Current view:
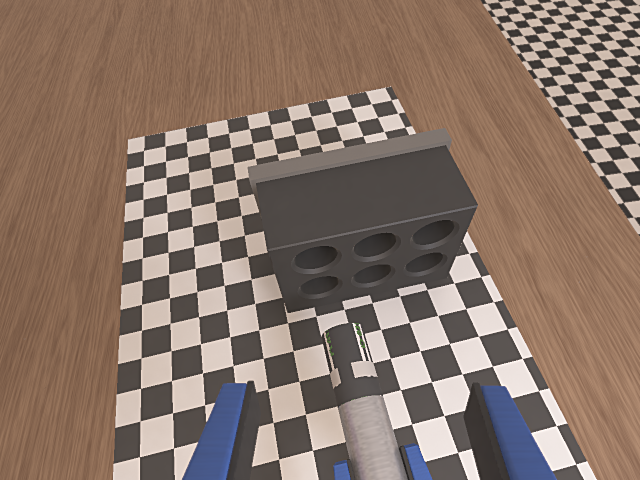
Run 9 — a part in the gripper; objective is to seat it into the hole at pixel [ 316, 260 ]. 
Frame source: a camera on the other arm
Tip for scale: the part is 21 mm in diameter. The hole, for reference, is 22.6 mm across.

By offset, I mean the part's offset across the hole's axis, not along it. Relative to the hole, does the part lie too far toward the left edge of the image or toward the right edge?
It lies too far toward the right edge.
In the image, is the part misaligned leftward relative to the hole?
No
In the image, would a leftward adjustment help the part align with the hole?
Yes
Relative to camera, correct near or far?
Near
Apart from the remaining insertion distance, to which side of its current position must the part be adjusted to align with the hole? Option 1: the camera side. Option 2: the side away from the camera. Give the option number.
1
